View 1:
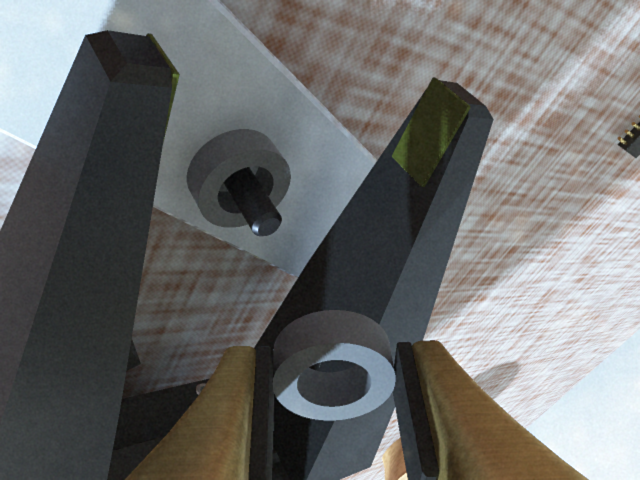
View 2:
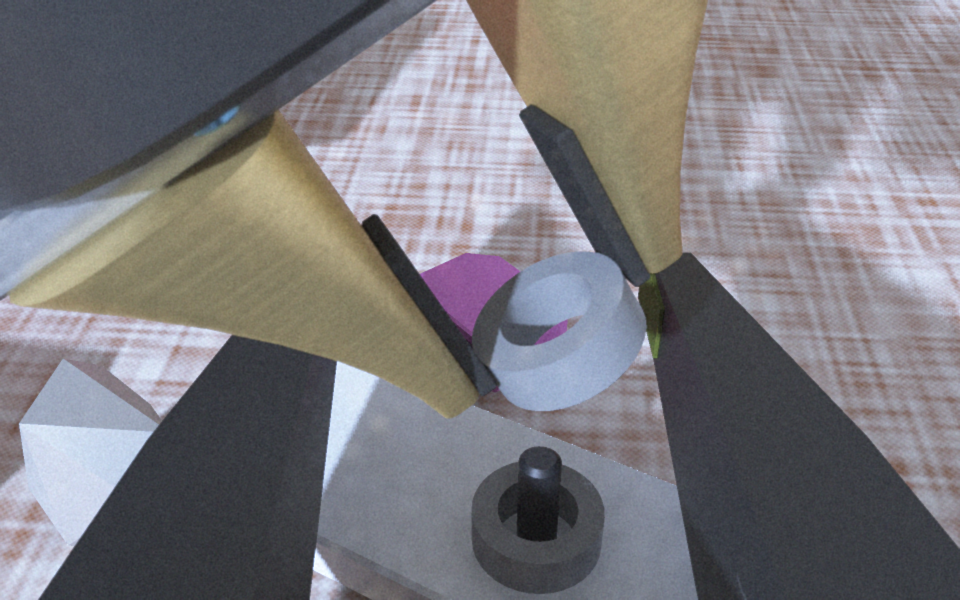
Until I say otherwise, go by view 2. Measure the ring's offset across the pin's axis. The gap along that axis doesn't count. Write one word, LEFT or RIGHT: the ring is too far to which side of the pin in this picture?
RIGHT

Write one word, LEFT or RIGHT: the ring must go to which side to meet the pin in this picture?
LEFT

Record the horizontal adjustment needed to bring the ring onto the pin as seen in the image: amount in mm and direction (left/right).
3.3 mm left

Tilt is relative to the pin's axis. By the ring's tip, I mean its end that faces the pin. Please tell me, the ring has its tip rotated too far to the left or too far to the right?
Too far to the right.

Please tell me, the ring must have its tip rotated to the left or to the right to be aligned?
To the left.

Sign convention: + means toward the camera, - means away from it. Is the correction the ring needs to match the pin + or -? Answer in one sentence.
The correction is -.
